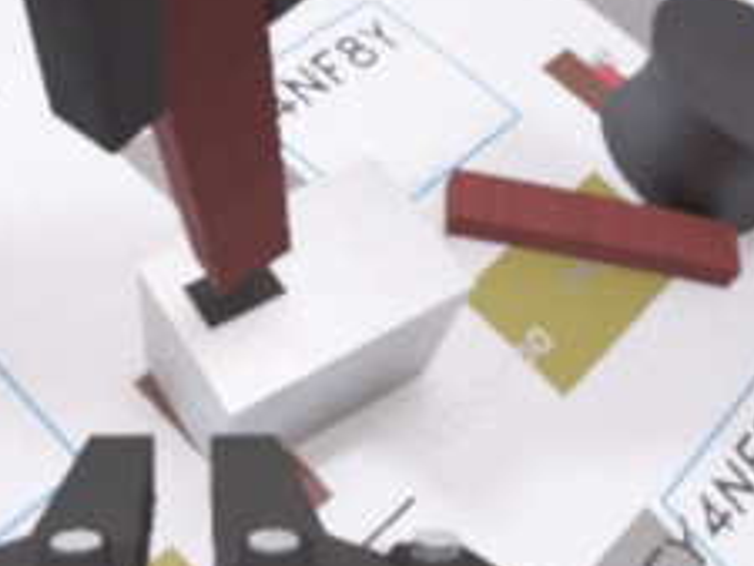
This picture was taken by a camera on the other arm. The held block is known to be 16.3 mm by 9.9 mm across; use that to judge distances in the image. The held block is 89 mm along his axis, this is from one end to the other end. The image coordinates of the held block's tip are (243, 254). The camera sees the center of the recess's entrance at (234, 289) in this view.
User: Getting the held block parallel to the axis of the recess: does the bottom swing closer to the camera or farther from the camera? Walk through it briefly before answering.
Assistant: Bottom at (243, 254)
50 mm back along its center line: (211, 108)
If it were straight, that would be at (261, 80)
The difference has a component of 29.3 px closer to the camera
At about 5.09 px/mm, that's 29.3 / 5.09 = 5.8 mm
Its rear end leans asin(5.8 / 50) = 7° that way, so its bottom points farther from the camera
Answer: closer
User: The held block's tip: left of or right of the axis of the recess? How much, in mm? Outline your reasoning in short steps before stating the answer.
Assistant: Bottom at (243, 254), recess at (234, 289)
Gap along the axis ≈ 8.9 mm
Pushed straight in, it lands at (240, 277)
Its miss has a component of 4.6 px right
Scale that way ≈ 5.02 px/mm
Offset = 4.6 / 5.02 = 0.9 mm
Answer: right, 0.9 mm
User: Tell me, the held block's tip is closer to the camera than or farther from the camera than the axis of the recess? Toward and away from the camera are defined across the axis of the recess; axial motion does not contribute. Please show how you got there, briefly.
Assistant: Bottom at (243, 254), recess at (234, 289)
Gap along the axis ≈ 8.9 mm
Pushed straight in, it lands at (240, 277)
Its miss has a component of 12.1 px farther from the camera
Scale that way ≈ 4.34 px/mm
Offset = 12.1 / 4.34 = 2.8 mm
Answer: farther
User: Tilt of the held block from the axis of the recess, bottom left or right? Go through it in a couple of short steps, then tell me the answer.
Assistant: Bottom at (243, 254)
50 mm back along its center line: (211, 108)
If it were straight, that would be at (261, 80)
The difference has a component of 46.1 px left
At about 6.92 px/mm, that's 46.1 / 6.92 = 6.7 mm
Its rear end leans asin(6.7 / 50) = 8° that way, so its bottom points right
Answer: right
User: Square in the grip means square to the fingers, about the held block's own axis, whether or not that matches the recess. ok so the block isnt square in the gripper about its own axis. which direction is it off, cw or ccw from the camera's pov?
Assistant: cw
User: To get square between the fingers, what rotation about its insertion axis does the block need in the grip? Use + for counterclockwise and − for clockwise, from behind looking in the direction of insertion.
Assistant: 17°
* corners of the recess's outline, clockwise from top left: (180, 286), (258, 248), (289, 292), (210, 332)
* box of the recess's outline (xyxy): [180, 248, 289, 332]
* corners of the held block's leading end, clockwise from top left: (193, 258), (263, 214), (292, 250), (221, 296)
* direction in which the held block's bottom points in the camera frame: [0.13, 0.24, 0.96]
